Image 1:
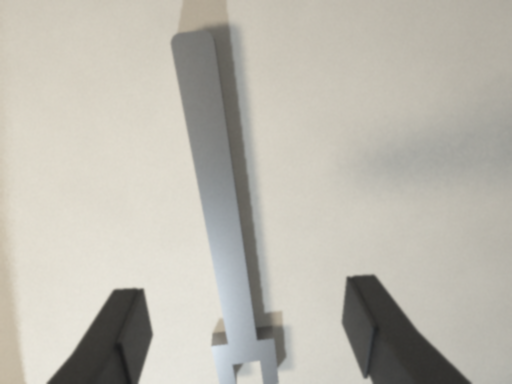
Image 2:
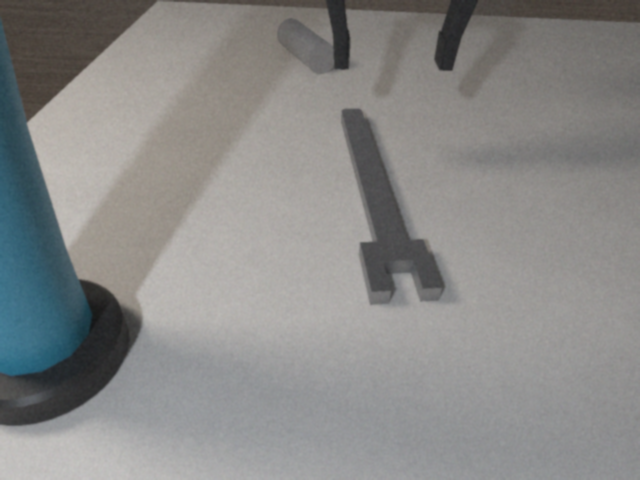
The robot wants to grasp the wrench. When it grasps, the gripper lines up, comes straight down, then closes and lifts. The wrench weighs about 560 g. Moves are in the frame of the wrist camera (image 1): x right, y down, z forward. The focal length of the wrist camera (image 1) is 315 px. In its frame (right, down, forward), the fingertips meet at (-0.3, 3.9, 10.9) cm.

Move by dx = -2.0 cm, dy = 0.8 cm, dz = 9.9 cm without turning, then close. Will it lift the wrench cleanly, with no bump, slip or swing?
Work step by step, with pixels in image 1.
Open fingertips: (169, 267) and (271, 261)
Their height above the table: 0.5 cm
Way in: clear.
The fingers overlap it by 0.7 cm from their tips.
Width at the pads: 2.1 cm
Once gripped, the pads press on it head-on.
Weight: about 560 g
Center of mass: (230, 262), 0.2 cm horizontally from the middle of where it's gripped
The pads can hold that.
Answer: Yes

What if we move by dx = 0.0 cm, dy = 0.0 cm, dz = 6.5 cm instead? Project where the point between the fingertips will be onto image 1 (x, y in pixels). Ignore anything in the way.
(250, 263)

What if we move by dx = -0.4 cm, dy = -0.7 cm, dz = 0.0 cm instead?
(235, 286)

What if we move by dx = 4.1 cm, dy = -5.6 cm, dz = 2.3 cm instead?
(348, 152)

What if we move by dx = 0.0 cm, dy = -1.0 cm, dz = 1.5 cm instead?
(248, 267)

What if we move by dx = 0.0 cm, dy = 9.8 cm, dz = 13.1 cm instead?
(252, 371)

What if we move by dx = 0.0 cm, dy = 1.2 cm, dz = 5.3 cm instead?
(250, 291)

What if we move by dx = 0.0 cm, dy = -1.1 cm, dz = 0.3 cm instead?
(249, 272)

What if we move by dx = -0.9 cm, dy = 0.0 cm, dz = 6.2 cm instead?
(233, 264)
